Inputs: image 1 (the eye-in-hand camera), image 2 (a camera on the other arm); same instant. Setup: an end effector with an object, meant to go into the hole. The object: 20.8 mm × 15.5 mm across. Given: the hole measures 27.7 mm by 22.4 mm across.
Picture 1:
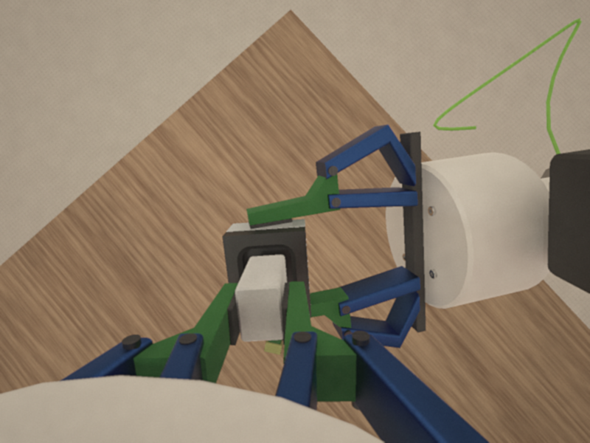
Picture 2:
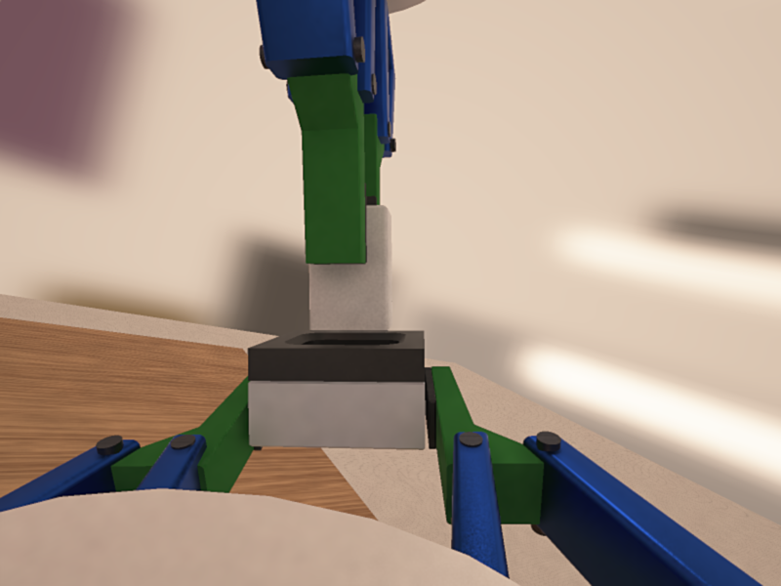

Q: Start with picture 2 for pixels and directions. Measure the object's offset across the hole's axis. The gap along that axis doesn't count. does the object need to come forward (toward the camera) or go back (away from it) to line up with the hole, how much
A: back, 1.1 mm
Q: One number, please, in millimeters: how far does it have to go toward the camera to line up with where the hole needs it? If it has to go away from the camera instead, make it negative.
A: -1.1 mm
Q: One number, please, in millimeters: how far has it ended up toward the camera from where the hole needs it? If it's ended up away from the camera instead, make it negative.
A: +1.1 mm
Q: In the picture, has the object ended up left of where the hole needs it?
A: No
